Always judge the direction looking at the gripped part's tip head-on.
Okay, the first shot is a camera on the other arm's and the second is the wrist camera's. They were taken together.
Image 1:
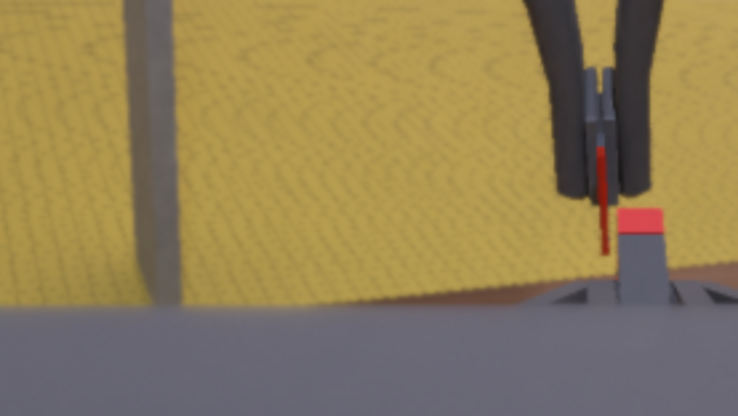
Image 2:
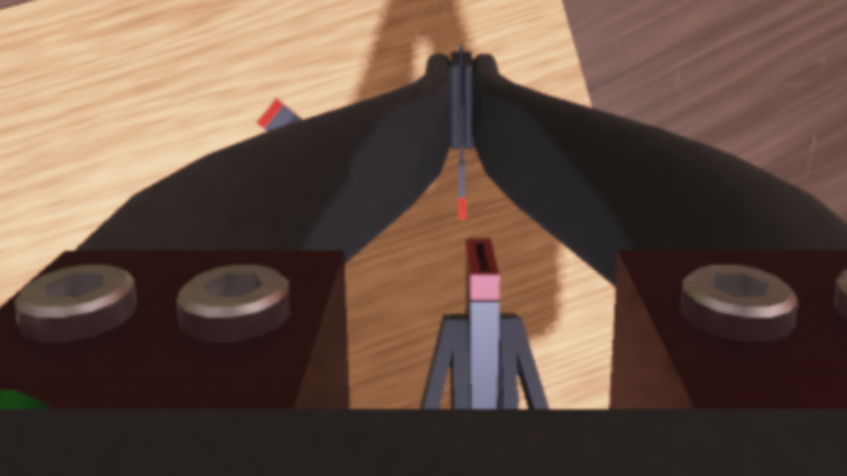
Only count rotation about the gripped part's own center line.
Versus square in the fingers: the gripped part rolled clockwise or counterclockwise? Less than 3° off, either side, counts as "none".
none
